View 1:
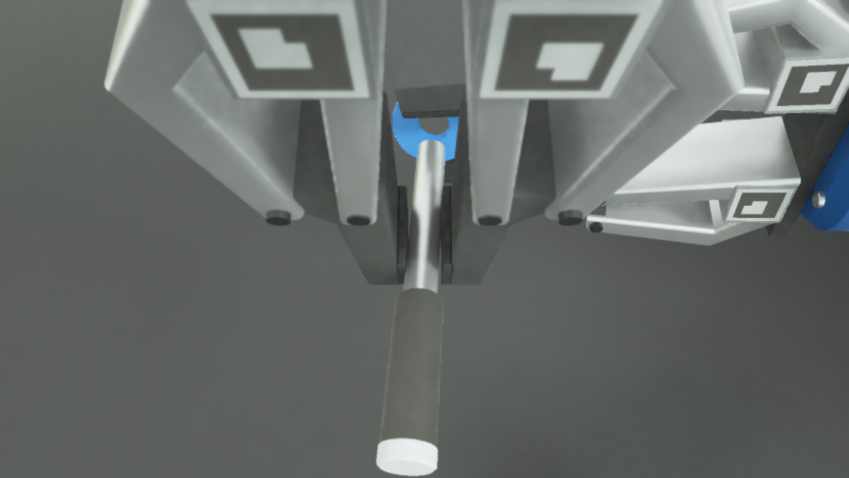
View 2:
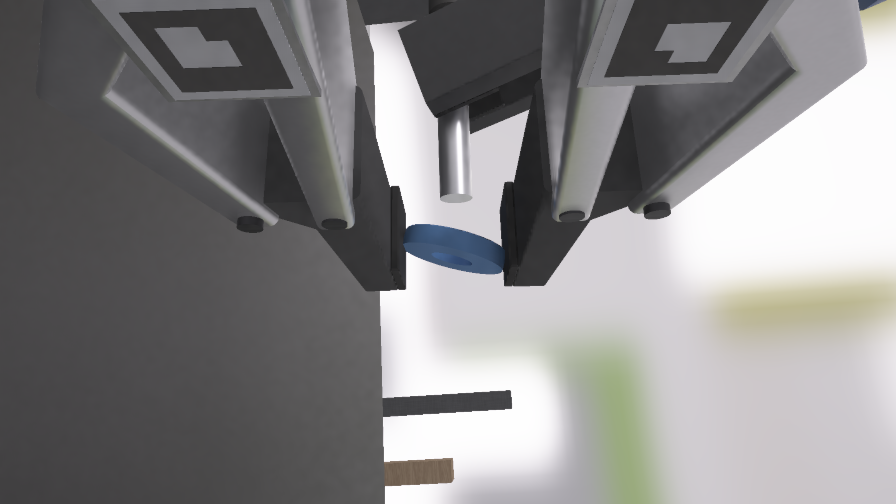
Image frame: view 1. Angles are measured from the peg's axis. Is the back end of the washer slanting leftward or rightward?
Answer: It slants rightward.
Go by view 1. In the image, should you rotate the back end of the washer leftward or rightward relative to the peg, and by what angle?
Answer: Leftward, 4°
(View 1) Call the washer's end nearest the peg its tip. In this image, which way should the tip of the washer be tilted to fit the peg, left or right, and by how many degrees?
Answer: Right, 4 degrees
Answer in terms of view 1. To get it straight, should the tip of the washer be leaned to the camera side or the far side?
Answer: Lean it 15° to the far side.
